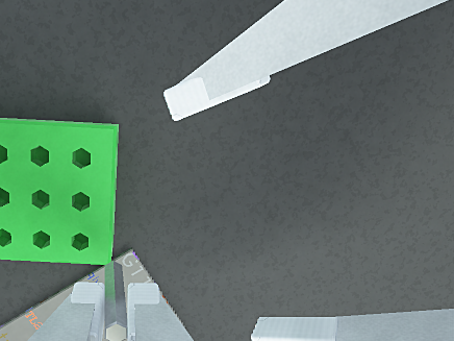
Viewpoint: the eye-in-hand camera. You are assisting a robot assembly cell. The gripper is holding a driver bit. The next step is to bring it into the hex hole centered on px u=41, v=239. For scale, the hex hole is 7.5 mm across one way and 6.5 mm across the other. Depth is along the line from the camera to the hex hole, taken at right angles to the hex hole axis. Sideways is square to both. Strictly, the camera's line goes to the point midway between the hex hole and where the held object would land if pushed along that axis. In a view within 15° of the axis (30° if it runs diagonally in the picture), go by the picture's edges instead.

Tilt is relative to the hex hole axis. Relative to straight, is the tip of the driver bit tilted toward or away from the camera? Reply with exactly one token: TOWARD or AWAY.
TOWARD
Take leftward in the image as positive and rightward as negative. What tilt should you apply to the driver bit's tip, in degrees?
-4°
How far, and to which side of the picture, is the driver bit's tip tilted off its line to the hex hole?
4° to the left
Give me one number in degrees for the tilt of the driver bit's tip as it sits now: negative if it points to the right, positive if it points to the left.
+4°
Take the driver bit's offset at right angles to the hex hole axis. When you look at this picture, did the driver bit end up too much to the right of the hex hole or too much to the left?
right
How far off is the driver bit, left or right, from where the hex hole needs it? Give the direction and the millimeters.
28 mm right
